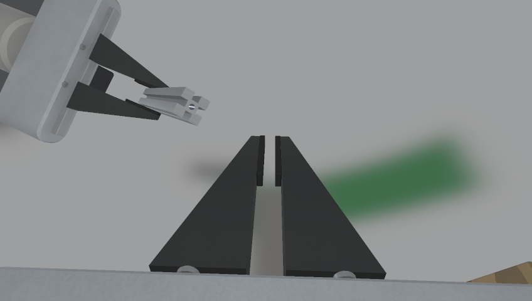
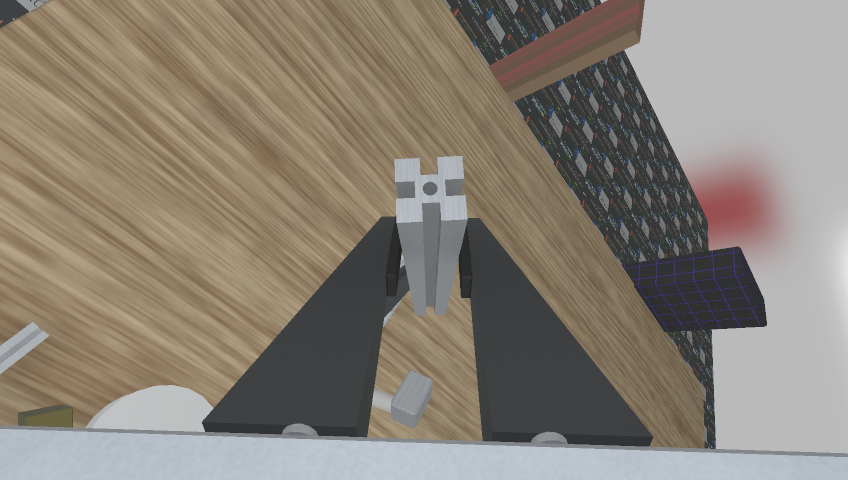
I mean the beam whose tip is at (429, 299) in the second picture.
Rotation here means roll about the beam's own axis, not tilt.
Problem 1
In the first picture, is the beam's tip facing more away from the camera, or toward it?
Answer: toward

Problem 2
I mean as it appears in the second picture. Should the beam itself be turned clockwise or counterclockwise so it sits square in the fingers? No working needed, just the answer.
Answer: clockwise

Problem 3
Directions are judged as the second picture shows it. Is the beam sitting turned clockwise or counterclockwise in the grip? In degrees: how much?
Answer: counterclockwise, 4 degrees
